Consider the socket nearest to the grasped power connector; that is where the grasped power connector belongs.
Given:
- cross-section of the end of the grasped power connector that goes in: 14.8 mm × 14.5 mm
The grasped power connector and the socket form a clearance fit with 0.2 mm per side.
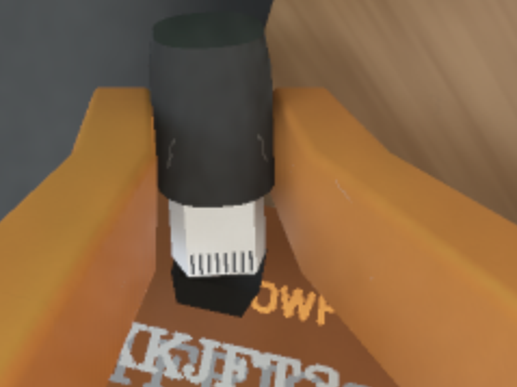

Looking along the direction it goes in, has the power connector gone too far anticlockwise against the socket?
Yes
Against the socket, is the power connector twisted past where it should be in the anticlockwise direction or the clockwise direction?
anticlockwise
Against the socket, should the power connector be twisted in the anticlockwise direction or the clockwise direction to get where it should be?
clockwise
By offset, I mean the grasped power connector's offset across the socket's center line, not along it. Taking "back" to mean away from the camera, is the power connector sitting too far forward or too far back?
too far forward
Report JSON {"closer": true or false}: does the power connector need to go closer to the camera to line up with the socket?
{"closer": false}
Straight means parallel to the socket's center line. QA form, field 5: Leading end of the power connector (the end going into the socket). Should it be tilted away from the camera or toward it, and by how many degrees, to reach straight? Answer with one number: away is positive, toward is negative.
19°
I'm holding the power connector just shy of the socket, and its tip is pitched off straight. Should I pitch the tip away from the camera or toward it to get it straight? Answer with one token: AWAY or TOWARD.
AWAY
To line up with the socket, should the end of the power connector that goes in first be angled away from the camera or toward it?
away
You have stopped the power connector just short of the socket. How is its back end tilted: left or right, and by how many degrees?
Left, 7°
